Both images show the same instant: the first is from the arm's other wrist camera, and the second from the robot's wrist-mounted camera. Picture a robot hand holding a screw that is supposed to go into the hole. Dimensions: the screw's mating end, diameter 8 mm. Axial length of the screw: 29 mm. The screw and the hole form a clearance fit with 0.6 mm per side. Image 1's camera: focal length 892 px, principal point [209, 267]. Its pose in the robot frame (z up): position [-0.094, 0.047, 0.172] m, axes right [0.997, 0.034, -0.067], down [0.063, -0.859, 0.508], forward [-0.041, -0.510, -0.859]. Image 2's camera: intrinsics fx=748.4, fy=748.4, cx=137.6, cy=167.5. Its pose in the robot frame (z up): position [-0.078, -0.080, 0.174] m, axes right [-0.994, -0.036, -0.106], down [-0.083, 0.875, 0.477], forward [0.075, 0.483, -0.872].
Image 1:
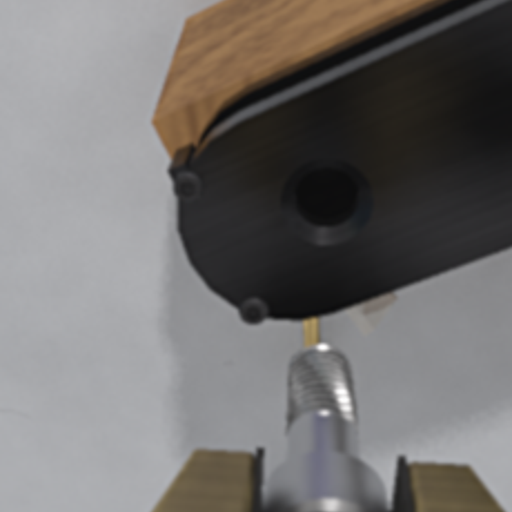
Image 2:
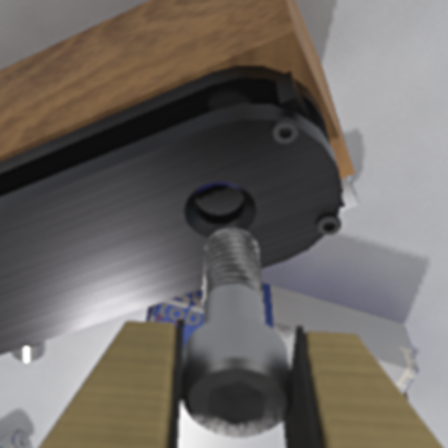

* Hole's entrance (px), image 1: [326, 202]
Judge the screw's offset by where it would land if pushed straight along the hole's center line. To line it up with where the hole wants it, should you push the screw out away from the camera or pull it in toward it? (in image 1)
Pull in
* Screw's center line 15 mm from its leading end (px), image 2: [233, 319]
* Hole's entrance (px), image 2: [220, 211]
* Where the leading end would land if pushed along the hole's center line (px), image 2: [225, 155]
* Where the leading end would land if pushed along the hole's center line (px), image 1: [319, 278]
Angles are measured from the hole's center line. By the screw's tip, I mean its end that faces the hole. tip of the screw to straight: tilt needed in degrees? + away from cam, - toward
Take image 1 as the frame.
+4°
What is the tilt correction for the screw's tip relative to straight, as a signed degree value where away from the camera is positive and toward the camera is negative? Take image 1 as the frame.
+4°
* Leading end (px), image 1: [320, 369]
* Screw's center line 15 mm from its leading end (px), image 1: [323, 453]
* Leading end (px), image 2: [231, 249]
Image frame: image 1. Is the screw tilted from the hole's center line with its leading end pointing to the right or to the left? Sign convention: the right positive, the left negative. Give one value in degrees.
-1
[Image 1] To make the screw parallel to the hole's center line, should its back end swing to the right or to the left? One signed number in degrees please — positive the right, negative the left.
-1
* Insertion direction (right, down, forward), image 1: [0.11, -0.43, 0.90]
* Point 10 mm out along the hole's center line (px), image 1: [327, 230]
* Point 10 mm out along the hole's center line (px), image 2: [221, 246]
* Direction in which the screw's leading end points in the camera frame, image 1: [0.09, -0.49, 0.87]
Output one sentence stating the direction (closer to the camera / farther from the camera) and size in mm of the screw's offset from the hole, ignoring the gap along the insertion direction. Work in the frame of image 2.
The screw is 11.8 mm closer to the camera.
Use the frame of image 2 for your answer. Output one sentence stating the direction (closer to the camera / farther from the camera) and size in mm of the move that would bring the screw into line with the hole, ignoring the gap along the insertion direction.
Move it 11.8 mm farther from the camera.
